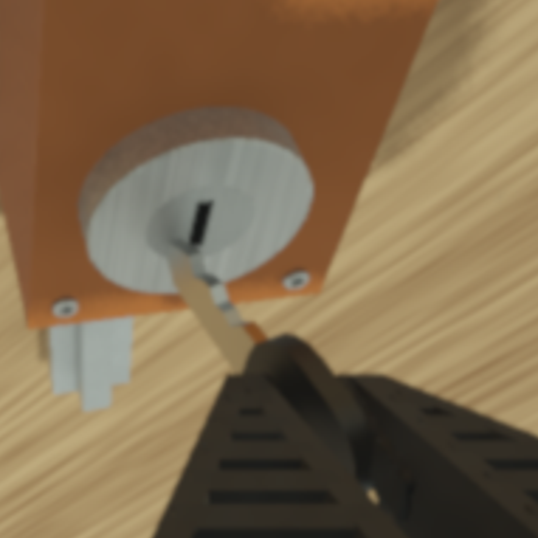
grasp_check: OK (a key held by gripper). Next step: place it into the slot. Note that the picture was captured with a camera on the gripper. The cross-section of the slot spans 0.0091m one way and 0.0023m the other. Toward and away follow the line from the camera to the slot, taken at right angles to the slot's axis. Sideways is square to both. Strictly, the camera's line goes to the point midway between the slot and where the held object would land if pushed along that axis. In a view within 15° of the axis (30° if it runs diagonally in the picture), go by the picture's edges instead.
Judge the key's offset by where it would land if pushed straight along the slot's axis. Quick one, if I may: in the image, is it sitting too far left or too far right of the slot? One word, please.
left
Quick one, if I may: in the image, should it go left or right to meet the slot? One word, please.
right
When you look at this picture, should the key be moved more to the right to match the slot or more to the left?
right
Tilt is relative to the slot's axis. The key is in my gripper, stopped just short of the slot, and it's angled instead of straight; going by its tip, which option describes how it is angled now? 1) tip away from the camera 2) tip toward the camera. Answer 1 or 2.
2
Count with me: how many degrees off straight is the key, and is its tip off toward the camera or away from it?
6 degrees, toward the camera.
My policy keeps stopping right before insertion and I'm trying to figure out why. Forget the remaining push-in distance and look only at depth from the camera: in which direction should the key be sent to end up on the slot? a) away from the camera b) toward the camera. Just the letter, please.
b
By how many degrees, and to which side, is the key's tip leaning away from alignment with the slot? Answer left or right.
14 degrees, left
